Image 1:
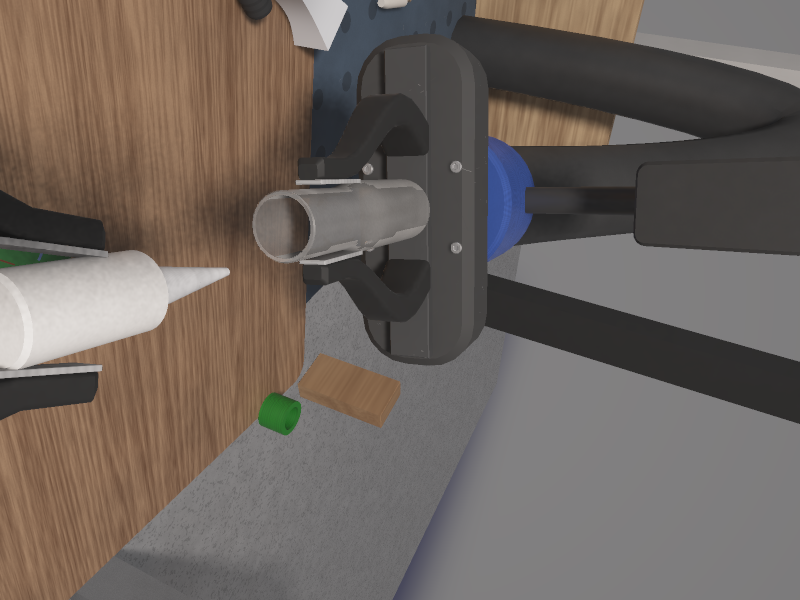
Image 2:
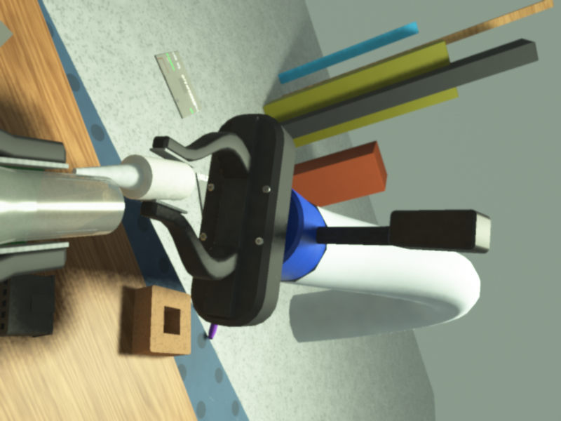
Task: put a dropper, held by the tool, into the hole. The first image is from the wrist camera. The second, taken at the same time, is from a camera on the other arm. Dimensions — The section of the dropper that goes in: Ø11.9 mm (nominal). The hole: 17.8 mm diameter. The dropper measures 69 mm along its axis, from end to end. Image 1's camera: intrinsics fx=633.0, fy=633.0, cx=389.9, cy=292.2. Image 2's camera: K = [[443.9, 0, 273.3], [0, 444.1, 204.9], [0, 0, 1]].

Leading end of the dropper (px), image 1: (226, 271)
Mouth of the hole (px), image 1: (282, 227)
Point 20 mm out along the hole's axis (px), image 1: (240, 233)
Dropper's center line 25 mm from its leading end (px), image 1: (163, 285)
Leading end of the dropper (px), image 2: (74, 171)
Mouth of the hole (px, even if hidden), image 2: (102, 205)
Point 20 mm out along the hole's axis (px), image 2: (141, 205)
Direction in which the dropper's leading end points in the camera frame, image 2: [-0.37, 0.00, -0.93]
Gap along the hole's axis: 3.4 mm
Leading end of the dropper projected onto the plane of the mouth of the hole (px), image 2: (66, 170)
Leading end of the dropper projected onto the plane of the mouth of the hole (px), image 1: (233, 270)

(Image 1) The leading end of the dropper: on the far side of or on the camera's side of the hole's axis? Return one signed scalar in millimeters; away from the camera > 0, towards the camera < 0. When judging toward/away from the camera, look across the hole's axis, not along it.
19.3

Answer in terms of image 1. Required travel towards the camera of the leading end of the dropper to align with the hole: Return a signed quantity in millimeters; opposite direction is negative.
19.3

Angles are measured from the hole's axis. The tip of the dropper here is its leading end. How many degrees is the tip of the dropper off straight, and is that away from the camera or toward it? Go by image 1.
2°, toward the camera

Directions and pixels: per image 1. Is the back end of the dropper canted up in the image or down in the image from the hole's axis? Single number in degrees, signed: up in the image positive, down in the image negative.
0

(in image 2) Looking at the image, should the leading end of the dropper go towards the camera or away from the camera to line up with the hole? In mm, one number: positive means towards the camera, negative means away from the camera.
17.9

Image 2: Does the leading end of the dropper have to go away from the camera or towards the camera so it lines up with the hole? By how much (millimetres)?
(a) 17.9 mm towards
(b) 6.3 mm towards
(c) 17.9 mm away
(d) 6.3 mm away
a
